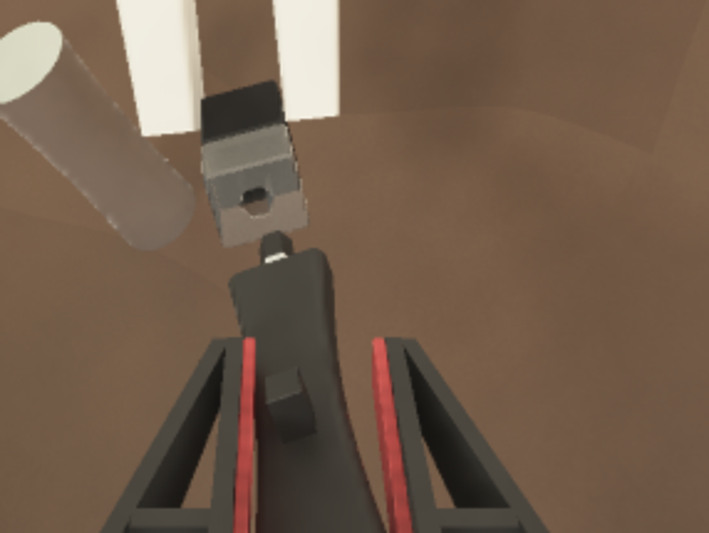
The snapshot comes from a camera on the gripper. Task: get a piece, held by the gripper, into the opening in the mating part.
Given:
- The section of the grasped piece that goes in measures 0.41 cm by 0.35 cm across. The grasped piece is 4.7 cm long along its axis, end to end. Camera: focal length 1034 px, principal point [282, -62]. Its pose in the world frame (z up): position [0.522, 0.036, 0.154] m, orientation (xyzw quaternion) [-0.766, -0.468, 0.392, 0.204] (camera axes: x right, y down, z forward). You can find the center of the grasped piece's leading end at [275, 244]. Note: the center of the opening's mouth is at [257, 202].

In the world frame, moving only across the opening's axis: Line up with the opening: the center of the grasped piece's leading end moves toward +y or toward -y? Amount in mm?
-y, 1 mm

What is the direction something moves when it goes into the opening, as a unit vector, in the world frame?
[-0.94, 0.00, -0.35]

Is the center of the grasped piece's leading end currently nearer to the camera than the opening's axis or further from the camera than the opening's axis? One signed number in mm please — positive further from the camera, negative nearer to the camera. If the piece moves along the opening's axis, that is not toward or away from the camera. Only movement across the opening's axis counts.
0

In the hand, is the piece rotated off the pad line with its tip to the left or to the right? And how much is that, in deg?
left, 5.4 degrees

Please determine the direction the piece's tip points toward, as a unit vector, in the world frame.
[-0.94, 0.00, -0.35]

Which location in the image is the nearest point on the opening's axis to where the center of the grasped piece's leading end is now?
[262, 243]

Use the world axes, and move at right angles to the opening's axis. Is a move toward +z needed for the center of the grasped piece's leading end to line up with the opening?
yes

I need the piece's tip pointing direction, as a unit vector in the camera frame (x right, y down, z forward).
[-0.09, -0.28, 0.96]

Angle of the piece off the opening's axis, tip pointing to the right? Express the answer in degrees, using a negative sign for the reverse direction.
0.0

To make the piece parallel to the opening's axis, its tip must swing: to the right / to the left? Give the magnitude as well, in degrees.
0.0 degrees

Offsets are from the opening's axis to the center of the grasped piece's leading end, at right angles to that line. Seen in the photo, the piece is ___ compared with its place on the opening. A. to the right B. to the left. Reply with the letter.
A

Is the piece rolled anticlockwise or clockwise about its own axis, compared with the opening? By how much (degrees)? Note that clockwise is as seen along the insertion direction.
anticlockwise, 4.4 degrees

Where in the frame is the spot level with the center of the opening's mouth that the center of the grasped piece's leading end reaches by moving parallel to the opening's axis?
[269, 203]

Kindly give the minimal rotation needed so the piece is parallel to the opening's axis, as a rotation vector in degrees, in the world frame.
[0, 0, 0]

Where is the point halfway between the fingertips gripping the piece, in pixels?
[313, 360]

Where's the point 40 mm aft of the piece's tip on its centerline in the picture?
[318, 521]
